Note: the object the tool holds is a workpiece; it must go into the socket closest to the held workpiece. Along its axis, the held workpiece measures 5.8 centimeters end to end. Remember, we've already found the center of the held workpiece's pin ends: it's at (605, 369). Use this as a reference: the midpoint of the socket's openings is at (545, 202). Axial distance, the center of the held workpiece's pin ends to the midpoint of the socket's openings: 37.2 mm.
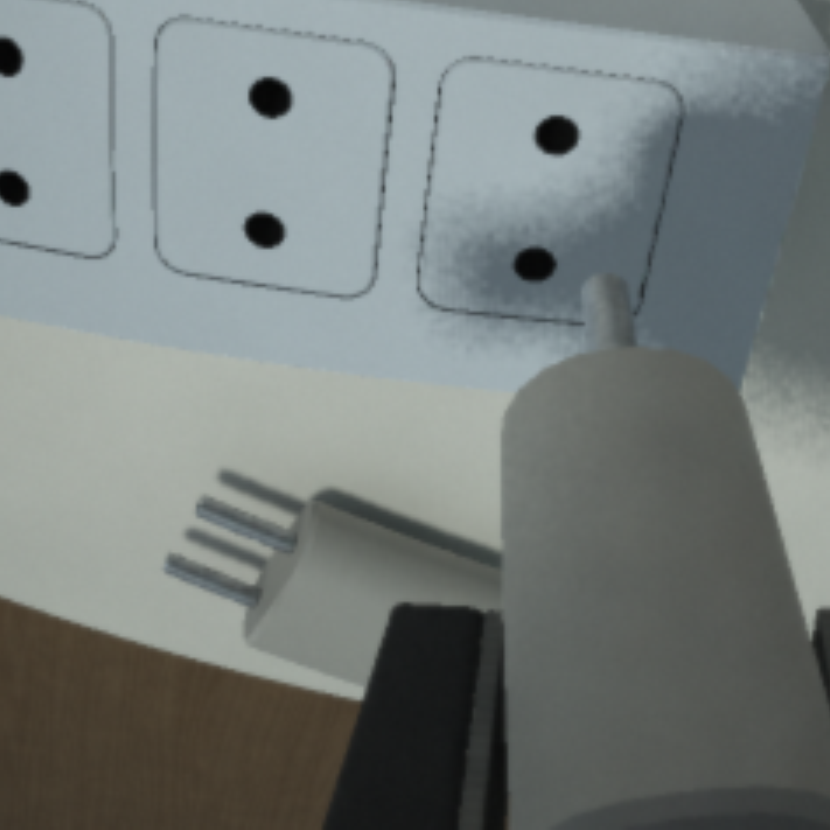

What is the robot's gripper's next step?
Turn the workpiece 10° clockwise, as seen from its tail end. Move the workpiece 4.8 mm left and 2.8 mm farther from the camera. Then slide it straight in.
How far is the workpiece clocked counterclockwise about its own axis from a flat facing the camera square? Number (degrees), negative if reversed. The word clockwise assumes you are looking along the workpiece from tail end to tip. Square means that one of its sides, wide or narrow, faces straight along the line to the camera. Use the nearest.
-5
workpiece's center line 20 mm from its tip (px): (625, 517)
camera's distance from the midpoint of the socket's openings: 14.6 cm
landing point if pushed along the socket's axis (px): (582, 179)
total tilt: 0°
